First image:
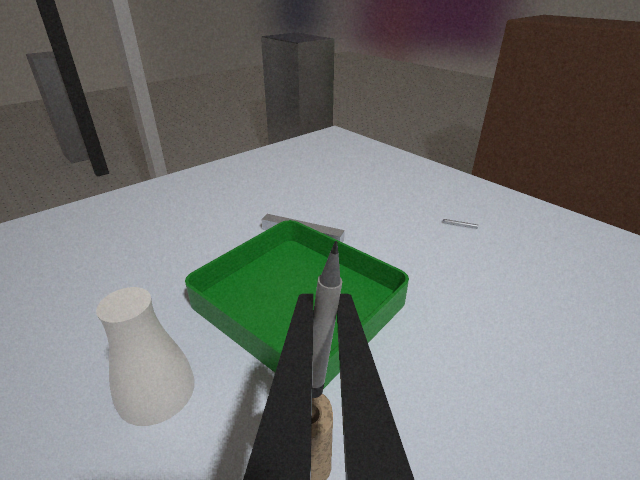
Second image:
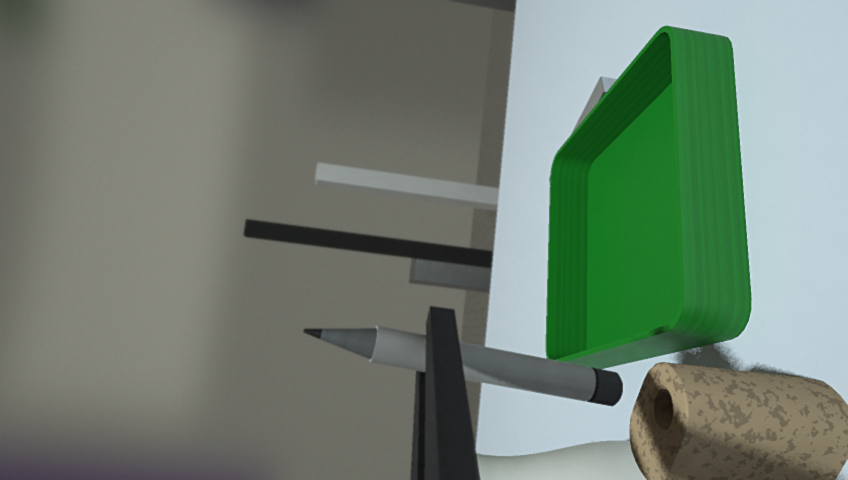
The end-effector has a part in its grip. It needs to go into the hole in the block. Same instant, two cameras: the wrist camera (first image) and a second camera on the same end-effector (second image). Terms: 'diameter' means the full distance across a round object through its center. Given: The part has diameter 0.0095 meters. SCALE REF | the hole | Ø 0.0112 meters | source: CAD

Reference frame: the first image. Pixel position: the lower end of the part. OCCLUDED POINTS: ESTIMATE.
(313,390)
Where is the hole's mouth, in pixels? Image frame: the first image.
(308,412)
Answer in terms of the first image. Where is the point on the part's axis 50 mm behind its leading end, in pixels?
(324,315)
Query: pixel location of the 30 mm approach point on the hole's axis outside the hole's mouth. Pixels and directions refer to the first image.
(307,373)
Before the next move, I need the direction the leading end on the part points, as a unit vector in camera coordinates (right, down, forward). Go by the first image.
[-0.10, 0.82, 0.56]
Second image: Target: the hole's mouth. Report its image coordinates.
(660,408)
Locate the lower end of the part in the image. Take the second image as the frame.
(616,389)
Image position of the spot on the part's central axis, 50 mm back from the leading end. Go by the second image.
(443,356)
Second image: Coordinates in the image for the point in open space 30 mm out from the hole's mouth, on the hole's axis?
(556,398)
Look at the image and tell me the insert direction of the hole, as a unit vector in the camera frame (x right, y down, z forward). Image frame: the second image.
[0.98, 0.13, 0.12]
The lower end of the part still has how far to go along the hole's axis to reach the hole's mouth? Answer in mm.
12.8 mm
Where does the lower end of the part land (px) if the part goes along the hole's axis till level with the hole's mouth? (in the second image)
(659,394)
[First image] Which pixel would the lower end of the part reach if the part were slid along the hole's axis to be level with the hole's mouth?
(313,406)
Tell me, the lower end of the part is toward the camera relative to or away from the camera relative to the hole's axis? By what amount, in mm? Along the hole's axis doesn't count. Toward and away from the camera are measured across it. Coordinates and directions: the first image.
Away, 3.3 mm
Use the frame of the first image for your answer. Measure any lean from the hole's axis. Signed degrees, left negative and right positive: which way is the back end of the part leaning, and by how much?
+6°
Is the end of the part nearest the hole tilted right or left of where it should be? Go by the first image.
left
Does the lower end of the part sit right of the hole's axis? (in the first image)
Yes
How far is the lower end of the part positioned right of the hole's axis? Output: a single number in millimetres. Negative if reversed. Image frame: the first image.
2.4
